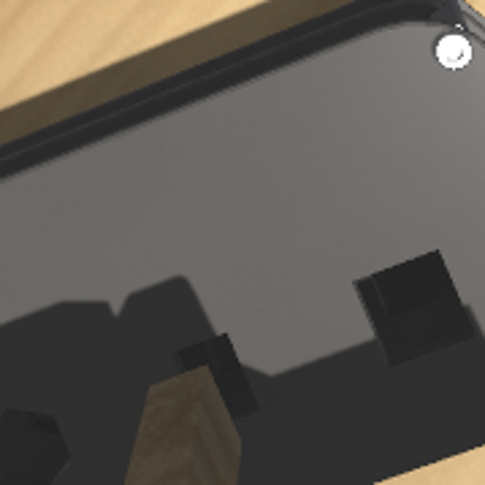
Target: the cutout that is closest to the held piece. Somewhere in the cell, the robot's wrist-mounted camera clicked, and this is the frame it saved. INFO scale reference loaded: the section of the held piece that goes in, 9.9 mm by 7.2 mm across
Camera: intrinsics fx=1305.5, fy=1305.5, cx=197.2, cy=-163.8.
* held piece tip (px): (195, 413)
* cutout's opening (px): (215, 381)
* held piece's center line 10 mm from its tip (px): (187, 461)
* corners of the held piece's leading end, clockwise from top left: (150, 385), (207, 363), (241, 441), (184, 462)
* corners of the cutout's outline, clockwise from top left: (171, 353), (227, 332), (260, 410), (204, 430)
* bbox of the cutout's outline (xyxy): [171, 332, 260, 430]
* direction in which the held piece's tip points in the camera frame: [0.09, -0.08, 0.99]
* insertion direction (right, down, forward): [0.14, -0.03, 0.99]
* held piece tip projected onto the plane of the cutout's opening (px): (206, 378)
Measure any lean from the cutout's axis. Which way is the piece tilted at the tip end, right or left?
Left
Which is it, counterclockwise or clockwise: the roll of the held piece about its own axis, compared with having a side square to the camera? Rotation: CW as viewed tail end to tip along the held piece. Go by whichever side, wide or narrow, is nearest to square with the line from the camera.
counterclockwise
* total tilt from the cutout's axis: 4°
